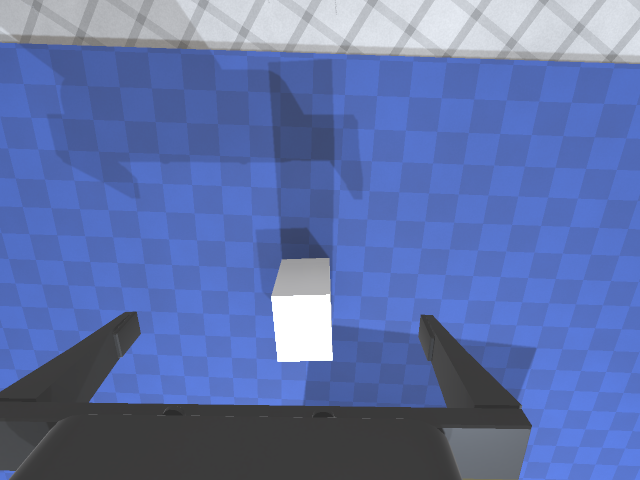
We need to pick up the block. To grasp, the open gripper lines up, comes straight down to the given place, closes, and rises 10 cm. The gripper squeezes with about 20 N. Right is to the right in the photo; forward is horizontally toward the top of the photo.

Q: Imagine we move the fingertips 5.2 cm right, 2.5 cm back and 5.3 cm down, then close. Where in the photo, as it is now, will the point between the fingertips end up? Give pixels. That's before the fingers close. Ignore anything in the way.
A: [392, 309]

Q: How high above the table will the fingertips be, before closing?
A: 2.2 cm

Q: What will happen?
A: A finger hits the block on the way in.
